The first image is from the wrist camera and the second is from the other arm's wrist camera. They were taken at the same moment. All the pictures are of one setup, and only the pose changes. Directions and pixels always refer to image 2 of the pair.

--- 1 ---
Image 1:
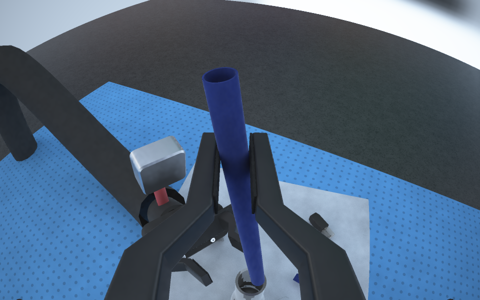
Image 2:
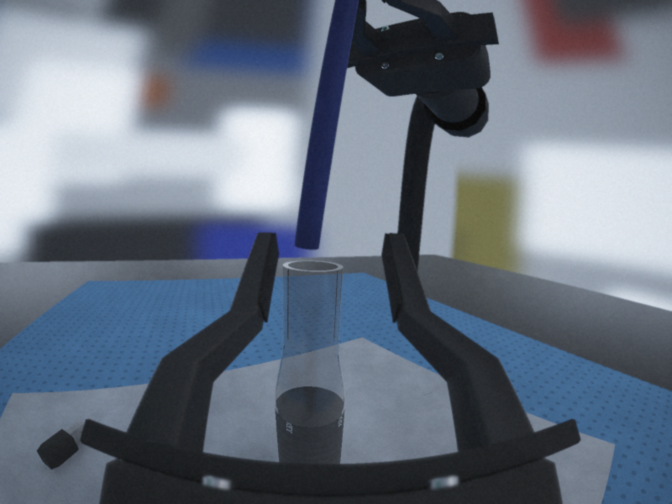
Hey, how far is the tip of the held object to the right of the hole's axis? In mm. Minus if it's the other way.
-3
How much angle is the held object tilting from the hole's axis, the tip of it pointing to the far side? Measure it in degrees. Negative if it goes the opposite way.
5.4
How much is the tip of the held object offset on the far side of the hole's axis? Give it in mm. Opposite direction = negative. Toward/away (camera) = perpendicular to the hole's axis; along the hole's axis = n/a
4
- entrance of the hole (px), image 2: [313, 265]
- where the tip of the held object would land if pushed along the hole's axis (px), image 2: [306, 263]

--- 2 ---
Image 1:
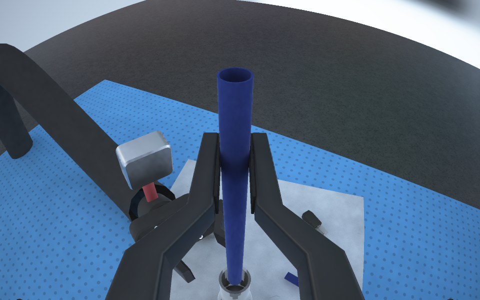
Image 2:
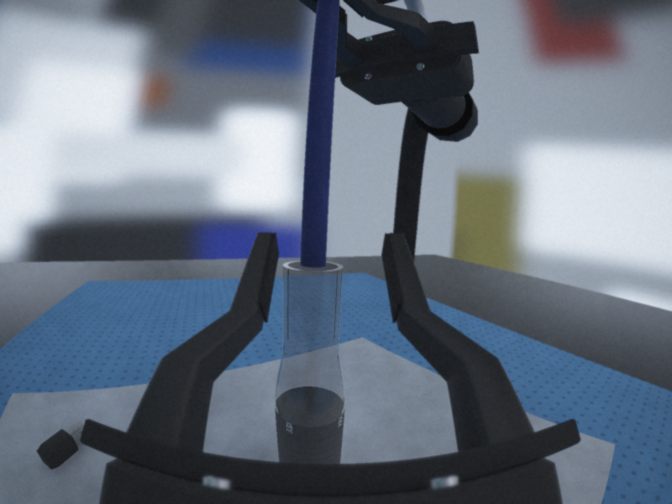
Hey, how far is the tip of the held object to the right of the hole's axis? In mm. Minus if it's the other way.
0
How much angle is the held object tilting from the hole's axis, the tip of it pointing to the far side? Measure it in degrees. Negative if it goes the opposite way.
0.0
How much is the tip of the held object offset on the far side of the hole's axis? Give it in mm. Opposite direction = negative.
0
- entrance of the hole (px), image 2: [313, 265]
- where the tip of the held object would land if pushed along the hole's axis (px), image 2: [313, 265]

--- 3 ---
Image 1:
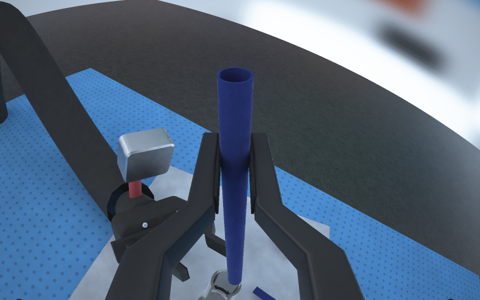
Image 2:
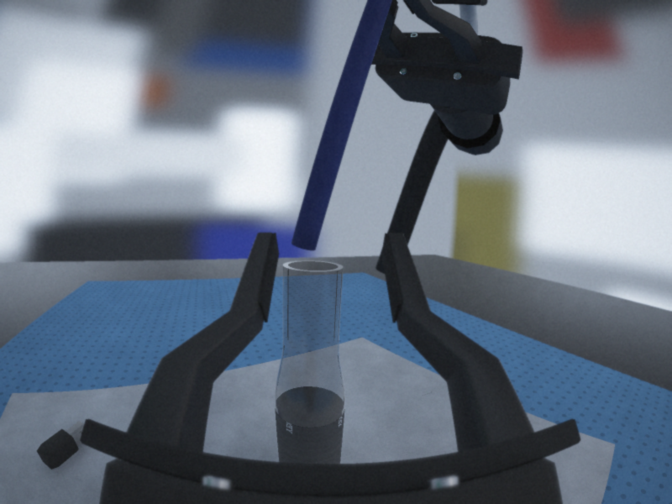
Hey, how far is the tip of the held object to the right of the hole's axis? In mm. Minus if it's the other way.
-4
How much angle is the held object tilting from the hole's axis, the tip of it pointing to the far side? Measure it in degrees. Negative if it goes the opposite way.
6.0
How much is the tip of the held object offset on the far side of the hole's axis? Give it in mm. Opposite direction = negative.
3
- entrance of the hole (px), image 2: [313, 265]
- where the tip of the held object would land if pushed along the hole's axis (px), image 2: [302, 263]

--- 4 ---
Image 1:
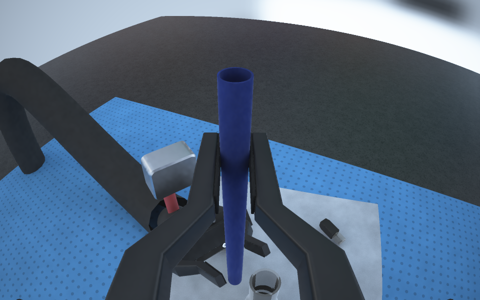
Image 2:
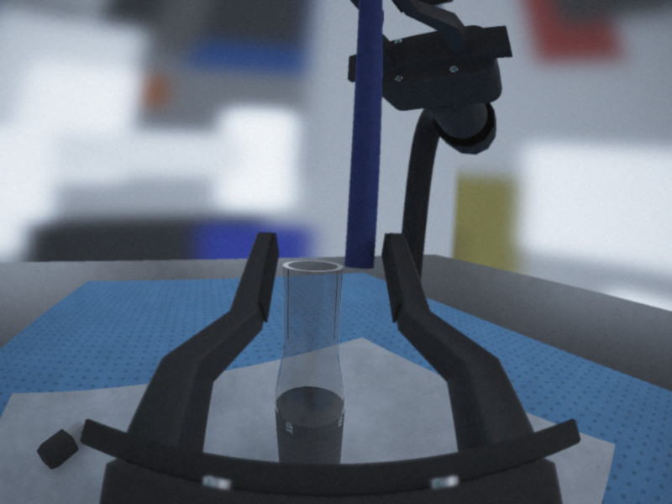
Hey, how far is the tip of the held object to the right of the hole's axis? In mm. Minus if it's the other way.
16
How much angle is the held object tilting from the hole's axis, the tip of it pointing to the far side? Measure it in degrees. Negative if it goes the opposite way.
-4.3
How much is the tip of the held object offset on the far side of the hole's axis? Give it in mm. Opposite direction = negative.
-14
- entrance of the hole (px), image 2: [313, 265]
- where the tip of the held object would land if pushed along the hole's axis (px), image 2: [358, 275]

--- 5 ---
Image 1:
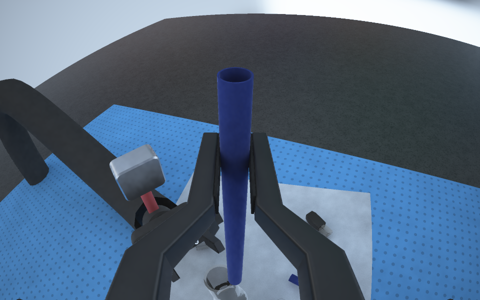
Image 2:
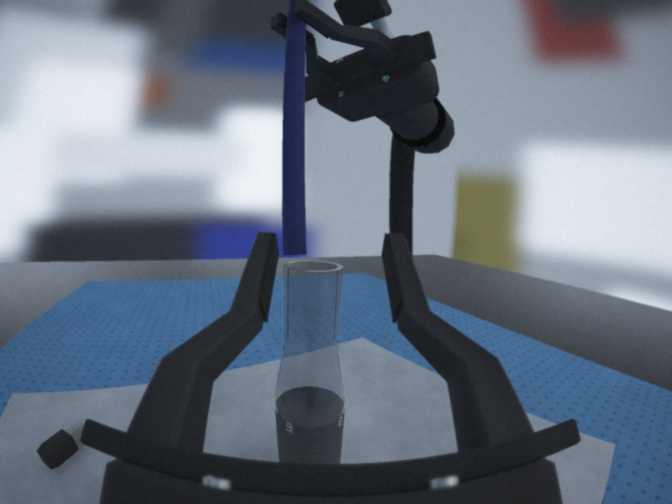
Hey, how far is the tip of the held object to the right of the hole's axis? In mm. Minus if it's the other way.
-7
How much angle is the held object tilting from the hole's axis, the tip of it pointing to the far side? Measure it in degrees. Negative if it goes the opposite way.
-7.4
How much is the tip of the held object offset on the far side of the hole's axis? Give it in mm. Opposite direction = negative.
10
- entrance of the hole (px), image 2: [313, 265]
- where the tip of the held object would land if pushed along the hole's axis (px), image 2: [294, 260]
